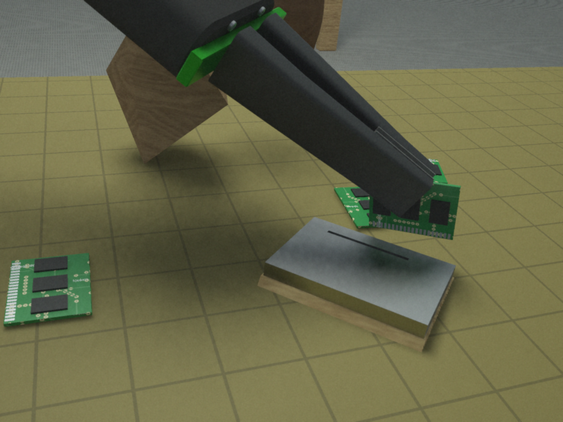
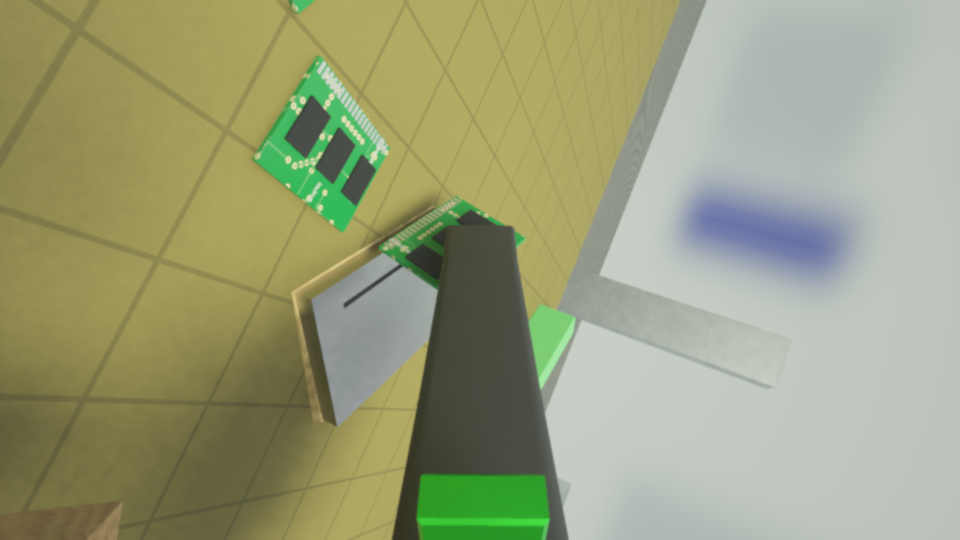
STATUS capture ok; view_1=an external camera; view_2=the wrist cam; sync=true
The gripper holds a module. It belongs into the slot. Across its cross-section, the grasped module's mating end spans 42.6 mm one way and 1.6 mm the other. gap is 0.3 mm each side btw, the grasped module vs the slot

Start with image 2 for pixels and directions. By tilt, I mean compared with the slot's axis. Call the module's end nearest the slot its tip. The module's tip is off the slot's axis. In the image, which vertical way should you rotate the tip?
Down

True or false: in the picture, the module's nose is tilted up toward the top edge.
True

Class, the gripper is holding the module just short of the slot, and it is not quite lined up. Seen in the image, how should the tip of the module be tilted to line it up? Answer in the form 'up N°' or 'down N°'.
down 16°

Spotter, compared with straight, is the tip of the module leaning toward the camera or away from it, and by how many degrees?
Toward the camera, 6°

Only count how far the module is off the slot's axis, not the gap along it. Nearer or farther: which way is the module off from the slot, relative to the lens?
Farther

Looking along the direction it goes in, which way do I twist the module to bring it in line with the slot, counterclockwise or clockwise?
Twist it 7° clockwise.

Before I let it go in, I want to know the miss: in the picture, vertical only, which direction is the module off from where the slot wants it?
Up
